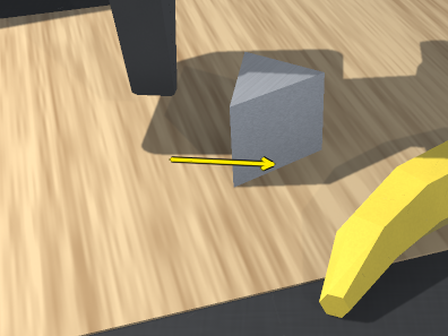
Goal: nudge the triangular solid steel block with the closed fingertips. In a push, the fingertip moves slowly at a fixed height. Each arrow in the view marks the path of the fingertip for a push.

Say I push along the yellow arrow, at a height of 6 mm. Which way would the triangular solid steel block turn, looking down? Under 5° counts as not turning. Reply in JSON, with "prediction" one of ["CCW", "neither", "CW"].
{"prediction": "CCW"}
